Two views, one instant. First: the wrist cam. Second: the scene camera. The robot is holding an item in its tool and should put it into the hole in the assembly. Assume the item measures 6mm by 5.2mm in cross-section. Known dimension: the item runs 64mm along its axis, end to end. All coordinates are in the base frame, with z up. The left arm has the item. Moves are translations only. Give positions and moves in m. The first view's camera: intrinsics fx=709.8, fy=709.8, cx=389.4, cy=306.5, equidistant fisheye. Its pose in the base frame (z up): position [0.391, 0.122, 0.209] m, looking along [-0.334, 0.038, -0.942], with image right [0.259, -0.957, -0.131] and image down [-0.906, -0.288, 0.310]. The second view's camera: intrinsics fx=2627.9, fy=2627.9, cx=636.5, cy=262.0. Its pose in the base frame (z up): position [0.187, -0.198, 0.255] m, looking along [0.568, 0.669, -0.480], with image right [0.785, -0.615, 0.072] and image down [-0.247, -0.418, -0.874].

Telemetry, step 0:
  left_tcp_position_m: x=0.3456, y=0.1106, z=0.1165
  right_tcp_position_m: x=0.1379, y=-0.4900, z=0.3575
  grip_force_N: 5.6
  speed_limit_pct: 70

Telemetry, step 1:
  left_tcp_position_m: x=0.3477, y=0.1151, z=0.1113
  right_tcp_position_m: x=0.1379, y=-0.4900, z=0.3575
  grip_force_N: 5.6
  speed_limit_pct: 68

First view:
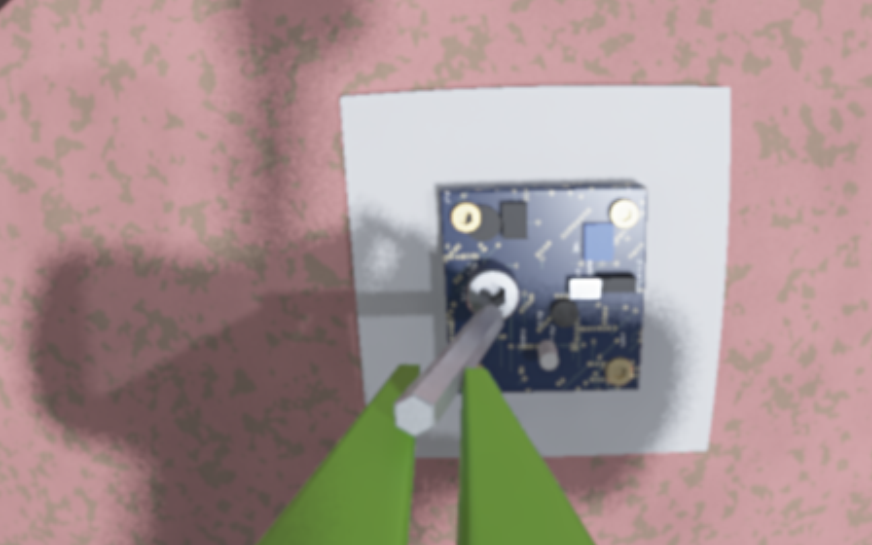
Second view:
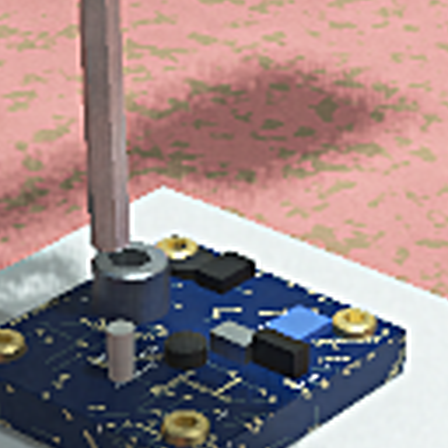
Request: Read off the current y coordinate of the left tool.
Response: 0.1151 m
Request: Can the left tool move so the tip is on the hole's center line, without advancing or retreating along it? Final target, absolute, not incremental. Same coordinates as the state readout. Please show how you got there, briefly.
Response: Now at x=0.3477, y=0.1151, z=0.1113
Move by x=0.0036, y=0.0008, z=0.0000
x: 0.3477 + 0.0036 = 0.3513
y: 0.1151 + 0.0008 = 0.1159
z: 0.1113 + 0.0000 = 0.1113
Answer: x=0.3513, y=0.1159, z=0.1113
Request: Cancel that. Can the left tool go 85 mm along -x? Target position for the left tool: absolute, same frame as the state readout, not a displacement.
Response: x=0.2627, y=0.1151, z=0.1113
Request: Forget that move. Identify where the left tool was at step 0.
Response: x=0.3456, y=0.1106, z=0.1165
